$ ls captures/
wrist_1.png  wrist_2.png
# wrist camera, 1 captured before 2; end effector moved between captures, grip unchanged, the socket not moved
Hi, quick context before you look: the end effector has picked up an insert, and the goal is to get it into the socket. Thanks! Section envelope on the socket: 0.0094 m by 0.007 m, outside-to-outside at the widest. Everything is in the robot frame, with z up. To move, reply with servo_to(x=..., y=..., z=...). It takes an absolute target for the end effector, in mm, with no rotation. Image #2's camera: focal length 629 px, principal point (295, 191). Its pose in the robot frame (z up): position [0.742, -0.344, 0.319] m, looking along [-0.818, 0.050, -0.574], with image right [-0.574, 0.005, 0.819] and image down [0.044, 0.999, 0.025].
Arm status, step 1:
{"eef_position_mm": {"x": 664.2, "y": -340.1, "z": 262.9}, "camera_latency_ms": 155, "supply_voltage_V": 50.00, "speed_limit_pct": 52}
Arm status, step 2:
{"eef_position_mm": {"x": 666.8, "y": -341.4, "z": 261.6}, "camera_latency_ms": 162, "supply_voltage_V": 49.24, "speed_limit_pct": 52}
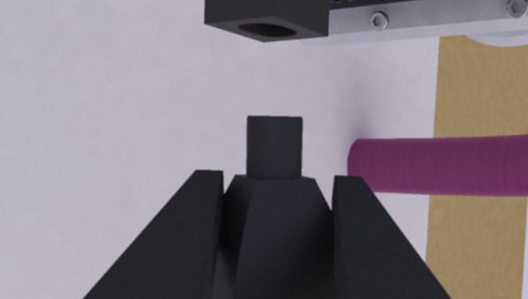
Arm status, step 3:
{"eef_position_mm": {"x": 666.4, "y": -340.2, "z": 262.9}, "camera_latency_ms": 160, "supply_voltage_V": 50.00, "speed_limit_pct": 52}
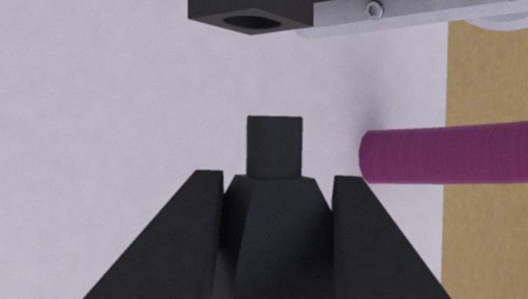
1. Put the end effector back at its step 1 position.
servo_to(x=664.2, y=-340.1, z=262.9)

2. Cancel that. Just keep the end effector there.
servo_to(x=666.4, y=-340.2, z=262.9)
